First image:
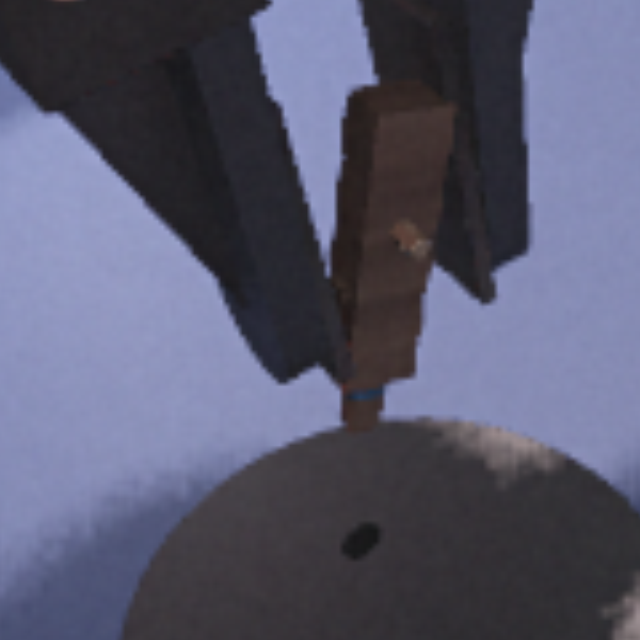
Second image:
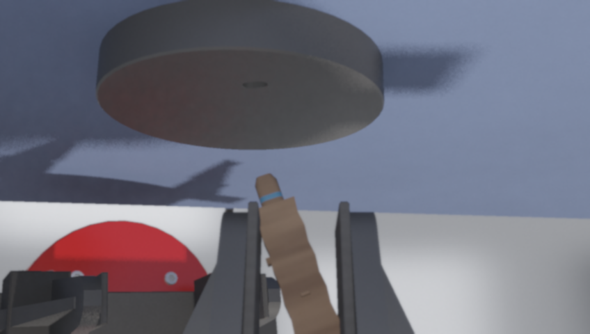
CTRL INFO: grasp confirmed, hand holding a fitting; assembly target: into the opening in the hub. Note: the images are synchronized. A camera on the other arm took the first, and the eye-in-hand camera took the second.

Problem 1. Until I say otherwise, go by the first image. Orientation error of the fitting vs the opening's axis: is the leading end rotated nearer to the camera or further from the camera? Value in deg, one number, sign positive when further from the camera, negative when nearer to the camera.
-15
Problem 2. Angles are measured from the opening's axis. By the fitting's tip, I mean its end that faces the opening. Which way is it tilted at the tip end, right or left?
left
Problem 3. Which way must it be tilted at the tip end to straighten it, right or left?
right
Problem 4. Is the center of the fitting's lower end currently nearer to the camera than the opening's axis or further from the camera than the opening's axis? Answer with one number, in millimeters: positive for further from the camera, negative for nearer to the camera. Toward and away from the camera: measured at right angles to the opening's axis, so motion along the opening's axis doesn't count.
1
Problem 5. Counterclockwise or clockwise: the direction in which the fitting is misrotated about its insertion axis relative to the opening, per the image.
clockwise
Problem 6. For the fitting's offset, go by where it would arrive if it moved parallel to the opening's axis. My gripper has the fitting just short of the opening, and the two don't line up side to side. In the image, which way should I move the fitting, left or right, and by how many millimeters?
Left, 2 mm
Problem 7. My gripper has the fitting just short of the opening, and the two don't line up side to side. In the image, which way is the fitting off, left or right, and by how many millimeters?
Right, 2 mm
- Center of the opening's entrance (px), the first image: [361, 540]
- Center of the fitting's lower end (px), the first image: [359, 427]
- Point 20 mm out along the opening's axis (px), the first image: [339, 423]
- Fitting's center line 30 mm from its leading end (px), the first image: [400, 116]
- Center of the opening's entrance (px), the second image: [254, 85]
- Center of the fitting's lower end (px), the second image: [263, 176]
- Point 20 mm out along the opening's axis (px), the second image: [252, 186]
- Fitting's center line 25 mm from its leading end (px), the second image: [308, 306]
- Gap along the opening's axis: 18 mm
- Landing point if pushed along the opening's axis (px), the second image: [264, 85]
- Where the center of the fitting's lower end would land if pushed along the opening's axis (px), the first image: [377, 532]
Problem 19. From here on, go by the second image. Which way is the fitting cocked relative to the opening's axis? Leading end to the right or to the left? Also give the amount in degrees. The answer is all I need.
Left, 18 degrees
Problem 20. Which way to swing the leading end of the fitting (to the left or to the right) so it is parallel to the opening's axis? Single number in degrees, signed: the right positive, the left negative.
18
